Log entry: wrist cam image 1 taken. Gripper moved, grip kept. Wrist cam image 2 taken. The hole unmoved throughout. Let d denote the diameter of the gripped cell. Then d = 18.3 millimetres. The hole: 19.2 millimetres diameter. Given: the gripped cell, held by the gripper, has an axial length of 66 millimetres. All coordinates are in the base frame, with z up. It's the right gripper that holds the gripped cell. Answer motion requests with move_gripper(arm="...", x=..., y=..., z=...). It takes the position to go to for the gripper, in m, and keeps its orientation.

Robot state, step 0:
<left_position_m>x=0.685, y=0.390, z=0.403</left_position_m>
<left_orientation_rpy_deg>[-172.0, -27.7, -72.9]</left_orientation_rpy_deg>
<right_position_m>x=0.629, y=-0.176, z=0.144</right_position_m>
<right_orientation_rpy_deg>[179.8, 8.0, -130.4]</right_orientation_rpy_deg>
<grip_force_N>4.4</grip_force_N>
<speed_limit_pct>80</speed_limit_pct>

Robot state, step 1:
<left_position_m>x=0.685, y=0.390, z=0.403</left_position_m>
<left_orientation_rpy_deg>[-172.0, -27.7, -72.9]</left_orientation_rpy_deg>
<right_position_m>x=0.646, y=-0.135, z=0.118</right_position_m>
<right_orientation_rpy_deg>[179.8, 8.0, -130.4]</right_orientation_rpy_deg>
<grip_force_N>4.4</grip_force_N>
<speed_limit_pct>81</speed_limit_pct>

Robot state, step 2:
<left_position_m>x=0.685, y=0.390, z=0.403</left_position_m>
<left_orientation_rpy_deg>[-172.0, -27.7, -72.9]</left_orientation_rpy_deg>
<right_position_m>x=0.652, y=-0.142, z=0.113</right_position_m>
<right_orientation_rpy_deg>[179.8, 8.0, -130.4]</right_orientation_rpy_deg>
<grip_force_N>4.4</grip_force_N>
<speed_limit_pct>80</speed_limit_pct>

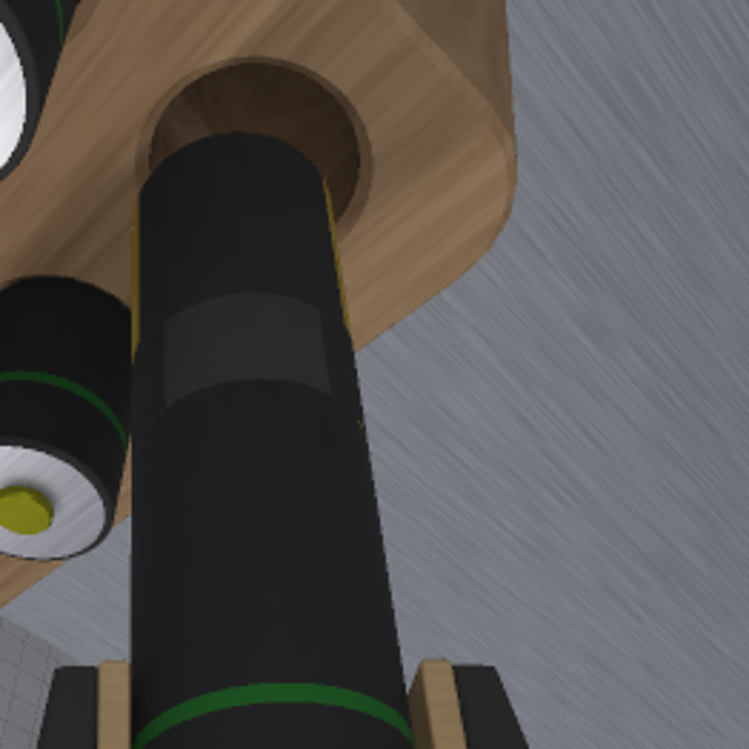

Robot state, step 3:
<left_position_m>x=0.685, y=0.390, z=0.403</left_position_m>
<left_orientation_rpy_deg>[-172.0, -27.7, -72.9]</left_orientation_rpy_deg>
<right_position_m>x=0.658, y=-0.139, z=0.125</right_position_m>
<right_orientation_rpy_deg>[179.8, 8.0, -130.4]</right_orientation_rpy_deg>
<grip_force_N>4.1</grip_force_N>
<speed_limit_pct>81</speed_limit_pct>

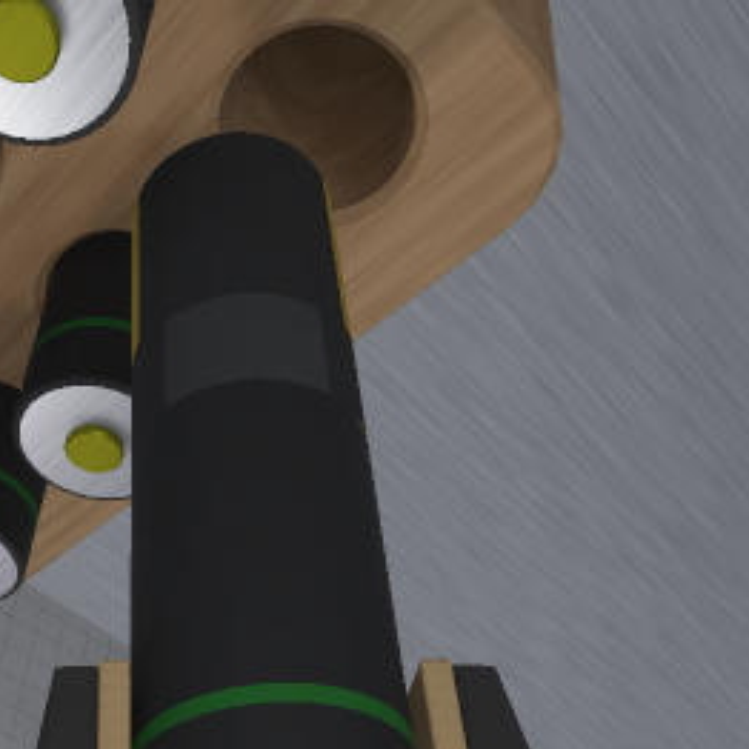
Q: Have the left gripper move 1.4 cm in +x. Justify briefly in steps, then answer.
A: Now at x=0.685, y=0.390, z=0.403
Move by x=0.014, y=0.000, z=0.000
x: 0.685 + 0.014 = 0.699
y: 0.390 + 0.000 = 0.390
z: 0.403 + 0.000 = 0.403
=> move_gripper(arm="left", x=0.699, y=0.390, z=0.403)
